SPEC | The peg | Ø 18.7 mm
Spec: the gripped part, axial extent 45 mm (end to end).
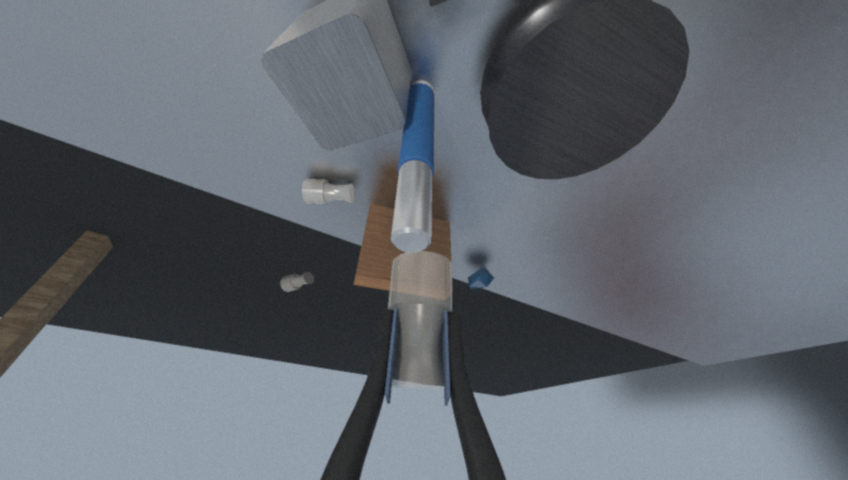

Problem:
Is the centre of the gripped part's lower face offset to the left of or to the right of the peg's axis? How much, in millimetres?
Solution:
5.3 mm right
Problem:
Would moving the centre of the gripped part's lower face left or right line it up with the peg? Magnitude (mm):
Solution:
5.3 mm left
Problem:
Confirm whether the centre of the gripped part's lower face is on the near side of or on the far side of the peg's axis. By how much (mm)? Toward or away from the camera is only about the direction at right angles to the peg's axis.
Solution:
5.7 mm to the near side
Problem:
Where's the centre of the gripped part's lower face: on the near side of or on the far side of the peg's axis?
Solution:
near side
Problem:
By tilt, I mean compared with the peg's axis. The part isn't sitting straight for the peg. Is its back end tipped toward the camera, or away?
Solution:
Away
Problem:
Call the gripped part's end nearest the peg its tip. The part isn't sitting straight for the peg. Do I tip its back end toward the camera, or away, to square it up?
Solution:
Toward
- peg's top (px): [410, 243]
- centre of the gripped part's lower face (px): [421, 264]
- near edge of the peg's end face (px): [411, 232]
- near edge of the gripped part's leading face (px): [423, 250]
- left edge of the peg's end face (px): [394, 242]
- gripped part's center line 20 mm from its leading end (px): [420, 312]
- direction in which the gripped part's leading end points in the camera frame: [0.03, -0.86, 0.50]
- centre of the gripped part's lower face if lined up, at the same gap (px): [408, 271]
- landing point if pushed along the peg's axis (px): [422, 236]
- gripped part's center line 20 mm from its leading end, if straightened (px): [420, 309]
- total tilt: 7 degrees
